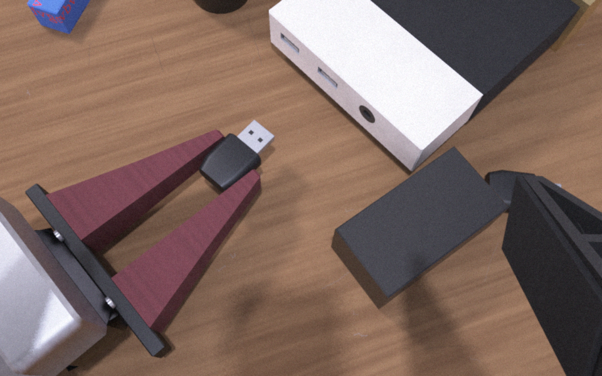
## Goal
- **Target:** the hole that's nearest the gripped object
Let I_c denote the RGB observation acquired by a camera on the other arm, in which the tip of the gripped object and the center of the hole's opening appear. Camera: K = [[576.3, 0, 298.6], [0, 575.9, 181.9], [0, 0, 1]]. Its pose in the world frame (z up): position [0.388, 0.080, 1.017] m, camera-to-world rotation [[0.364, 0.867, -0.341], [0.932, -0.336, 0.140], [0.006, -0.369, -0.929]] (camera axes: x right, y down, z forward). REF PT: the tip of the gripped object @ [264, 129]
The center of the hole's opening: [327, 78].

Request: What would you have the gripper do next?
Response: Swing the gripped object's tail end 5 degrees up in the image and 5 degrees away from the camera, pivoting on its tip. Turn it 2 degrees counterclockwise, as seen from its tail end. Then slide it straight in.
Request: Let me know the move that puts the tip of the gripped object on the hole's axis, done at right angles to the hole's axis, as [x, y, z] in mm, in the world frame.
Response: [-0.1, 0.0, 0.3]
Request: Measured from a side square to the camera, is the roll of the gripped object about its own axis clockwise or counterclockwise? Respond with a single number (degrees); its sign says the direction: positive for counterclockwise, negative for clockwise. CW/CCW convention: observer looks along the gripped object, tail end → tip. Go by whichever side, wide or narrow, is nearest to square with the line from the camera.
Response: 18
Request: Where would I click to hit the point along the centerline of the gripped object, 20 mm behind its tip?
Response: [233, 160]
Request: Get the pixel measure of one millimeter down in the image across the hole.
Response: 2.2
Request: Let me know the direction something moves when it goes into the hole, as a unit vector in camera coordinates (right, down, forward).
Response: [0.73, -0.63, 0.26]
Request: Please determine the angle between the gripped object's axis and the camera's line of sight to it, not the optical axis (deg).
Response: 70
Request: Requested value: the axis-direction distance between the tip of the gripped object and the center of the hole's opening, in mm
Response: 38.3
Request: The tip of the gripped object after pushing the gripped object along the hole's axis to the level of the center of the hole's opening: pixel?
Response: [327, 78]
